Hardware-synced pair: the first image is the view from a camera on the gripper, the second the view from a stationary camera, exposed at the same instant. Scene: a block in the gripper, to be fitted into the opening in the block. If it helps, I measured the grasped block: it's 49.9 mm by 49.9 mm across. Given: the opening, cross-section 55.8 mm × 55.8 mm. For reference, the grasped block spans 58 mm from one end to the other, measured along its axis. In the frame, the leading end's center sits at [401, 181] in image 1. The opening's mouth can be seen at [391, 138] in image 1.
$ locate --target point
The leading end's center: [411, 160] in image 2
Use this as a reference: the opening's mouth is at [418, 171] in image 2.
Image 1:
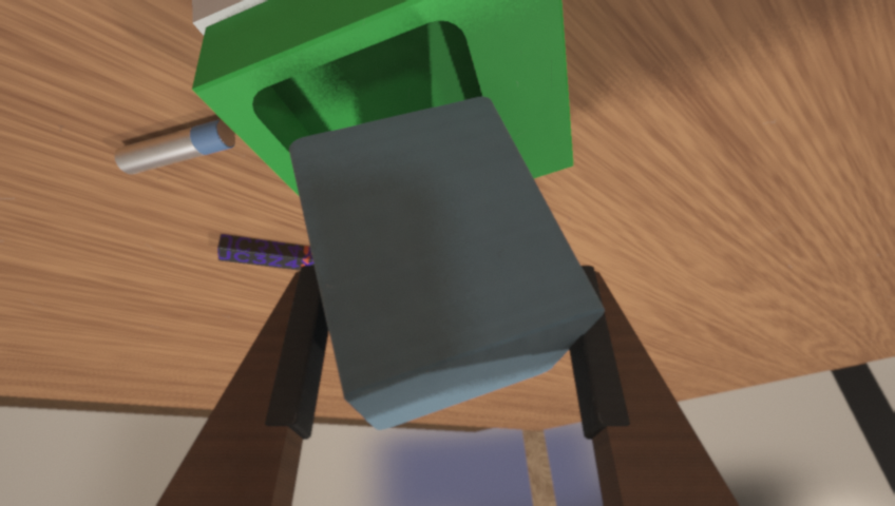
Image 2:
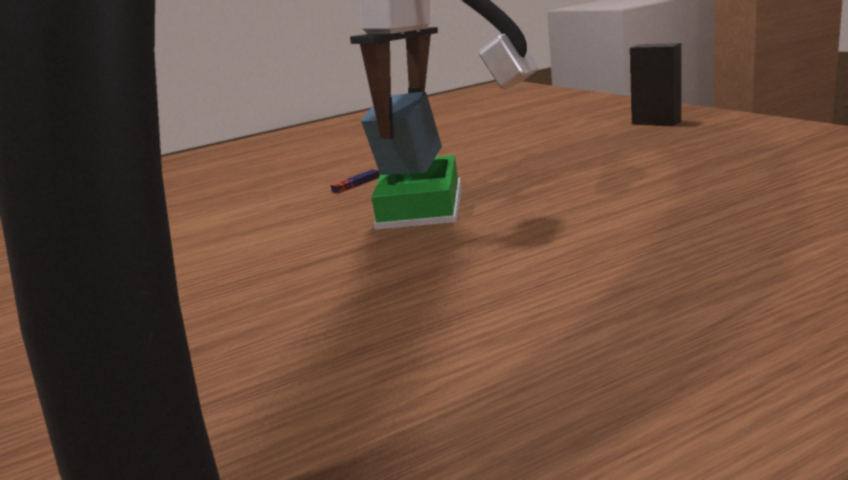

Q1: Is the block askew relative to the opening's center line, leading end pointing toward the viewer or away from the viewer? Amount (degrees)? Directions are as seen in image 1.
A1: 4° toward
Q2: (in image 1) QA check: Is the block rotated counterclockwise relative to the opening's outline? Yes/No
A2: No
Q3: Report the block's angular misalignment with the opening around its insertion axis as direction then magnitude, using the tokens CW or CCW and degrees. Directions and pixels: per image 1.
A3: CW 17
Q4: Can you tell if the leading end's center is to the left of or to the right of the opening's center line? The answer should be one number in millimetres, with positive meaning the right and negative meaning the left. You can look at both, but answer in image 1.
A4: 1.0
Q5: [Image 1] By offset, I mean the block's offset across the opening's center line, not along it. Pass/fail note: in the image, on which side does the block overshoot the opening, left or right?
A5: Right
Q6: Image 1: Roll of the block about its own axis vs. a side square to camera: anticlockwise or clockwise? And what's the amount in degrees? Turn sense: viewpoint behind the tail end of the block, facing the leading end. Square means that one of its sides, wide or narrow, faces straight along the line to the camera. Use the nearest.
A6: 8° clockwise
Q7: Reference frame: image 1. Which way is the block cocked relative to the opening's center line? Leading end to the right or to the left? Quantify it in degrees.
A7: 10° left
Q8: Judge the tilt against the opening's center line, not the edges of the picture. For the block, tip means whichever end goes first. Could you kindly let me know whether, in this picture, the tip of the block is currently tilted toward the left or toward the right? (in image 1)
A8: The tip is tilted toward the left.
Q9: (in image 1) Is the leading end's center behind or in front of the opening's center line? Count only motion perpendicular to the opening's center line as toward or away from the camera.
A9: Behind
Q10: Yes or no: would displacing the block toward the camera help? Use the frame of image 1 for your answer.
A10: Yes
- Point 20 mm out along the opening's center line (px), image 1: [398, 192]
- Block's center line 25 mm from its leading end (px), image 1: [428, 256]
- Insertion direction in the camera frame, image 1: [-0.16, -0.84, 0.52]
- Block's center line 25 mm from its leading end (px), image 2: [403, 137]
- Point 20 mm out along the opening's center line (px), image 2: [415, 152]
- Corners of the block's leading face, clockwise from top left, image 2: [398, 148], [442, 145], [425, 172], [379, 175]
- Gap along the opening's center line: 12.1 mm
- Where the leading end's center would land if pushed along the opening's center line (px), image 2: [413, 171]
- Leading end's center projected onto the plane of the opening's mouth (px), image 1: [396, 150]
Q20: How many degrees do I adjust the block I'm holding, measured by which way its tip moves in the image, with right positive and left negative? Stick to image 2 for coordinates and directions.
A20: -8°
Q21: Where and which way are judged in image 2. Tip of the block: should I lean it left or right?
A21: Left.
